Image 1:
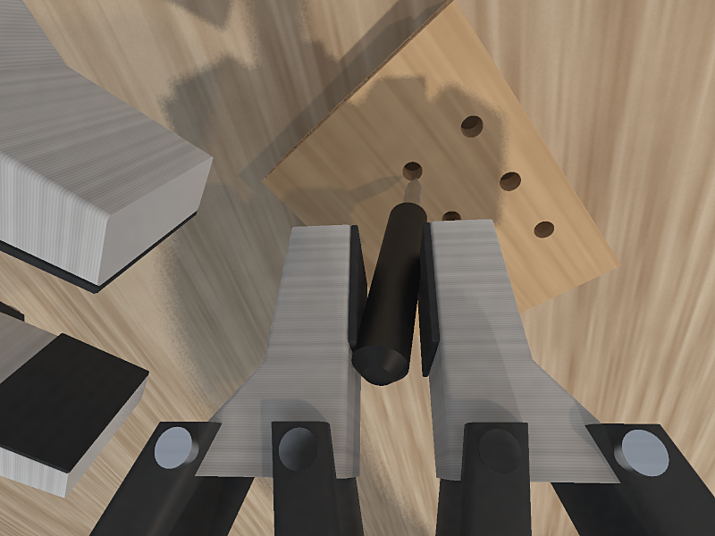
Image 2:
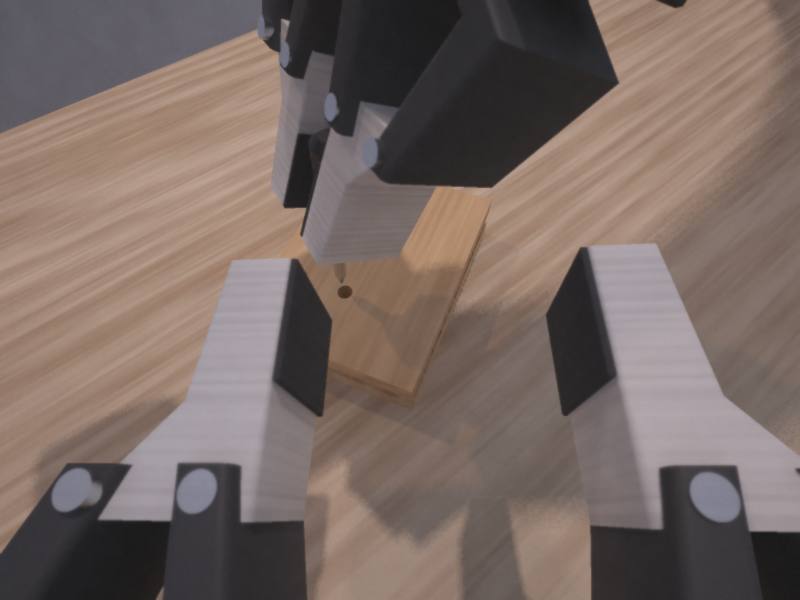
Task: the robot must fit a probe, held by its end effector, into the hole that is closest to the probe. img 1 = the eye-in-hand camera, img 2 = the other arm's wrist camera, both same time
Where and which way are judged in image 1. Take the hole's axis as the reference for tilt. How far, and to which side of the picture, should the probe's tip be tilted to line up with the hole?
5° to the left

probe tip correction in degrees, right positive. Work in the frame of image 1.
-5

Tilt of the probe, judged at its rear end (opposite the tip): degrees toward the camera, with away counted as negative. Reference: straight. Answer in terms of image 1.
-4°

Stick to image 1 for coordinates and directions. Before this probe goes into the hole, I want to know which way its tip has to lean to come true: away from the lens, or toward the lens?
Away from the lens

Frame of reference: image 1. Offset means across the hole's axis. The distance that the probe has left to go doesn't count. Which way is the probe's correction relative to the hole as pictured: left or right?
Left

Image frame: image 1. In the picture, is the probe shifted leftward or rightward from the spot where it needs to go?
It's shifted rightward.
